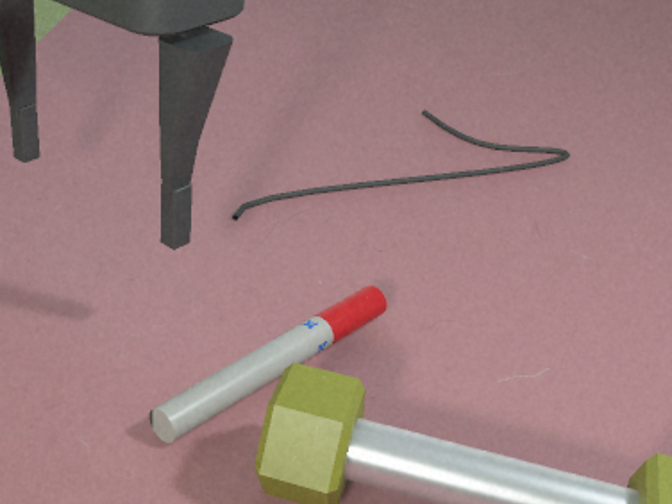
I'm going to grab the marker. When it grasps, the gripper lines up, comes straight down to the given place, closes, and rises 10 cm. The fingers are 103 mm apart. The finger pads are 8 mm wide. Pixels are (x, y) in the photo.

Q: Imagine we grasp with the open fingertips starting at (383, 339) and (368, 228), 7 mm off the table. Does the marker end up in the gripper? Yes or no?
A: No
